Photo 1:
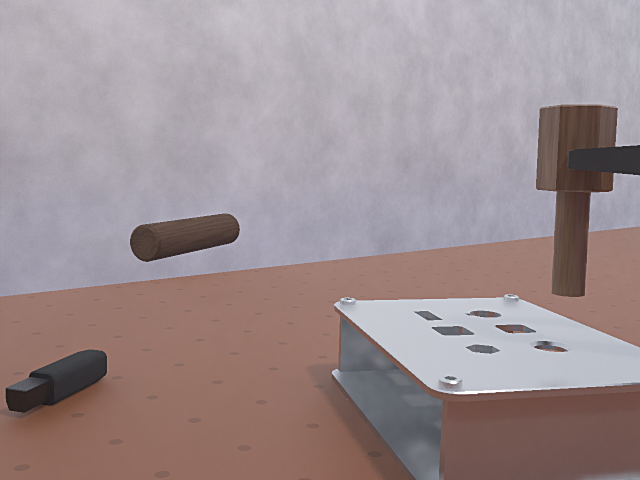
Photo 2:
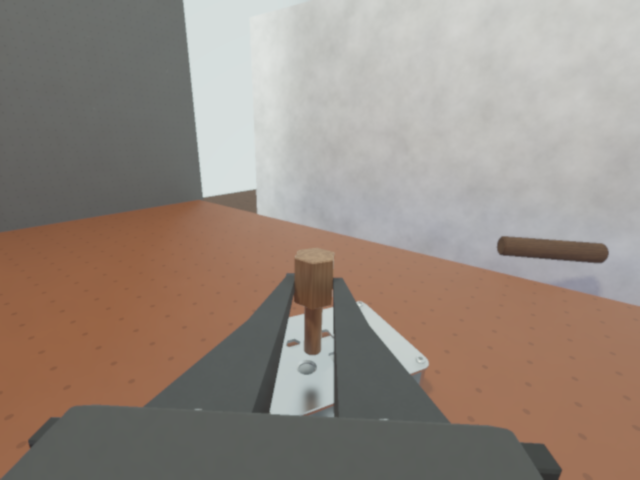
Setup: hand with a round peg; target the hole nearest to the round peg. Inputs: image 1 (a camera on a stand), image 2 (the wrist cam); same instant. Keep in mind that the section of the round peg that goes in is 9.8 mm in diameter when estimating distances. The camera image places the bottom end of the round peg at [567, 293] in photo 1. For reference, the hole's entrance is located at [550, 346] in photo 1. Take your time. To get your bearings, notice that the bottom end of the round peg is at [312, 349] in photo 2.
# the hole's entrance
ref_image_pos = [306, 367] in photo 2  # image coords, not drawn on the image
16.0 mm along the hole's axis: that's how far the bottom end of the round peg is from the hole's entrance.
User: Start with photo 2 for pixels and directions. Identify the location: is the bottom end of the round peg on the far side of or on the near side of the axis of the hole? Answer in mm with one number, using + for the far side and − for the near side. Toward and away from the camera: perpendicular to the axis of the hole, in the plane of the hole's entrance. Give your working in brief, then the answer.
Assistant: Photo 2: lower end at [312, 349], hole at [306, 367]
Photo 1: lower end at [567, 293], hole at [550, 346]
Let g be the gap along the axis, d the offset away from photo 2's camera, and s the offset to the right in photo 2
s ≈ 3.0 mm
In photo 2 it looks 8.9 mm out along the axis: 0.74 g + 0.67 d - 0.01 s = 8.9
In photo 1 it looks 3.8 mm across the axis (right is positive): -0.99 d - 0.14 s = 3.8
Solving: g = 15.9 mm, d = -4.3 mm
Final answer: -4.3
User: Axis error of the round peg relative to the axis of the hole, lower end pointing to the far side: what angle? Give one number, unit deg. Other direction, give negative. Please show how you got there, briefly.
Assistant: If it were straight, the round peg would be seen about 50° from end-on
It's seen about 51° from end-on
Its rear end leans 51 - 50 = 1° to the far side, so its lower end points to the near side
Final answer: -1
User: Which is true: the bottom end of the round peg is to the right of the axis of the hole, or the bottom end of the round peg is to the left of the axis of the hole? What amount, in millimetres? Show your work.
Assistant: Lower end at [312, 349], hole at [306, 367]
Gap along the axis ≈ 16.0 mm
Pushed straight in, it lands at [311, 372]
Its miss has a component of 5.2 px right
Scale that way ≈ 1.74 px/mm
Offset = 5.2 / 1.74 = 3.0 mm
Final answer: right, 3.0 mm
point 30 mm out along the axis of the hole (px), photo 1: [557, 248]
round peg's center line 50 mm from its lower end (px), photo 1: [577, 127]
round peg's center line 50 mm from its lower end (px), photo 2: [314, 266]
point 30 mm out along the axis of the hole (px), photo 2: [307, 323]
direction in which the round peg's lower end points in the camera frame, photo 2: [-0.03, 0.95, 0.31]
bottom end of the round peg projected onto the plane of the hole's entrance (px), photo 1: [564, 344]
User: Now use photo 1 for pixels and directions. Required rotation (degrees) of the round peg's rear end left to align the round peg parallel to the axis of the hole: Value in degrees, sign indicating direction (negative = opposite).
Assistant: -1
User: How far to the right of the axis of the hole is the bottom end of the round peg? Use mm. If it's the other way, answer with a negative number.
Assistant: 3.8
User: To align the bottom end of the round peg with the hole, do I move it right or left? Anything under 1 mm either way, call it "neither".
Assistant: left
